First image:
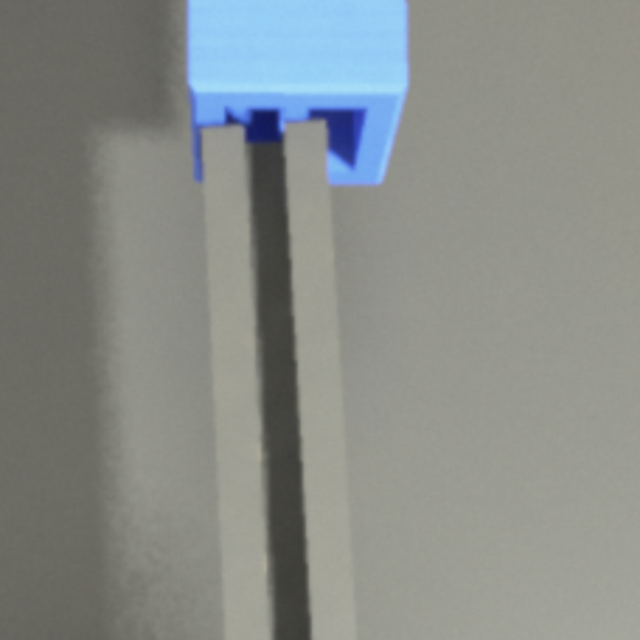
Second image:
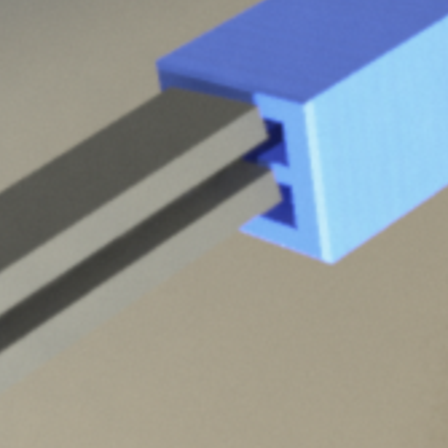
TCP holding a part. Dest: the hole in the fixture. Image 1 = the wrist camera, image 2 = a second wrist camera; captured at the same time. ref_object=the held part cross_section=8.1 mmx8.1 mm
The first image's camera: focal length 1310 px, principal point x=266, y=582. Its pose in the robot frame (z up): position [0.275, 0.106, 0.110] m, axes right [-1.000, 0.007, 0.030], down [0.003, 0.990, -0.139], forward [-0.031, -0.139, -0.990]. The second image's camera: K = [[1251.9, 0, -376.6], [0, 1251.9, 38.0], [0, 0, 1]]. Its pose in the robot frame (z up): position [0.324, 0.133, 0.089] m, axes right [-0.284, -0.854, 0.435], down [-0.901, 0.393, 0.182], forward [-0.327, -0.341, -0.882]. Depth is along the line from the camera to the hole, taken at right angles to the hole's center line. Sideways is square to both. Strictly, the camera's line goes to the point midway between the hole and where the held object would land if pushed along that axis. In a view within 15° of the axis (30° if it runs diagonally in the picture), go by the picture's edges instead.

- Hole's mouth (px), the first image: x=292, y=141
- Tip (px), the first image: x=265, y=148
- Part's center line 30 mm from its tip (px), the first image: x=288, y=582
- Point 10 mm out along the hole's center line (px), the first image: x=294, y=281
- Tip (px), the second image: x=227, y=140
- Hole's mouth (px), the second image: x=236, y=160
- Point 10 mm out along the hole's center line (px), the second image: x=144, y=217
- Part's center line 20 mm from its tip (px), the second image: x=32, y=266
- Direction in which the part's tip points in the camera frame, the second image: [0.85, -0.43, 0.31]
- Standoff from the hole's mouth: 0.4 mm
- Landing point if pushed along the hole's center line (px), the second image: x=230, y=138
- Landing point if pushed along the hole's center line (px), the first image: x=265, y=142
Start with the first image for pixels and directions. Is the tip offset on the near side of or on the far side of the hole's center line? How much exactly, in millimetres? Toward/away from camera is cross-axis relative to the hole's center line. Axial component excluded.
Far side, 0.2 mm
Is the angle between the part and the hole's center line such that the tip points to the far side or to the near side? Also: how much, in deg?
Near side, 1.0°
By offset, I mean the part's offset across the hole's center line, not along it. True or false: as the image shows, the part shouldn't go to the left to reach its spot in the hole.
True
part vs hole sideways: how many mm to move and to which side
1.9 mm, right
